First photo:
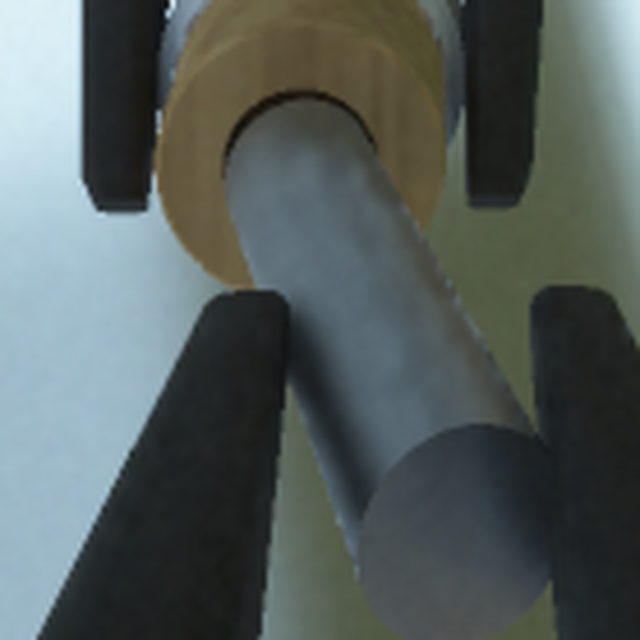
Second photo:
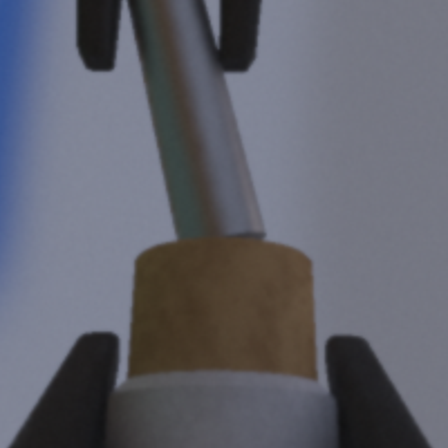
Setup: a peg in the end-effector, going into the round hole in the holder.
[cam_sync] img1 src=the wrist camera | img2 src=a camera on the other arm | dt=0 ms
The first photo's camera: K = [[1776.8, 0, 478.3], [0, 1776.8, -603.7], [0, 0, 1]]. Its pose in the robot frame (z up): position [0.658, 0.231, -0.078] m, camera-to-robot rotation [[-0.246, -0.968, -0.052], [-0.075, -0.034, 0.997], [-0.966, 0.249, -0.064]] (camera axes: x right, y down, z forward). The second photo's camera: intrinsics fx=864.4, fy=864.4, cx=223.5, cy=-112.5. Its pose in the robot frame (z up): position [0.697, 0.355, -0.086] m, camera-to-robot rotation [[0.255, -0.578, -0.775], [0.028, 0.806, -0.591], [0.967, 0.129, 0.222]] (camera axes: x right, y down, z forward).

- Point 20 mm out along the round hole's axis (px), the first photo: (273, 366)
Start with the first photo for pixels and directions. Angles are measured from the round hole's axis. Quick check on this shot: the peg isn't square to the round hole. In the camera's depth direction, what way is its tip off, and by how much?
Away from the camera, 4.7°
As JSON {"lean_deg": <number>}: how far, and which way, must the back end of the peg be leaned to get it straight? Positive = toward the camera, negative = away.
{"lean_deg": -4.7}
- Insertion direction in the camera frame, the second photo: [-0.01, 0.80, -0.60]
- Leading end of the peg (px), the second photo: (223, 246)
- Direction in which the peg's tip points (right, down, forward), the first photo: [-0.29, 0.00, 0.96]
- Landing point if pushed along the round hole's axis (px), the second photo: (223, 260)
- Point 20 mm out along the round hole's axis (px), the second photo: (225, 69)
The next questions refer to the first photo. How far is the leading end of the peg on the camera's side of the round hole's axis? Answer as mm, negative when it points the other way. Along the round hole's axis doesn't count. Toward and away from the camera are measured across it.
0
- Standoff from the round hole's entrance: 1 mm
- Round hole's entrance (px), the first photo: (300, 165)
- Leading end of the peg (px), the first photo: (299, 174)
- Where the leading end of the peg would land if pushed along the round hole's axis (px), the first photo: (300, 164)
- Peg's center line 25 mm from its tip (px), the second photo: (170, 19)
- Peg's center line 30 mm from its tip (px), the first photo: (436, 474)
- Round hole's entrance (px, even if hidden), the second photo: (223, 260)
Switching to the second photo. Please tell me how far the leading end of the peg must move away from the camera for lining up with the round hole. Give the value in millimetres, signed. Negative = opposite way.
0
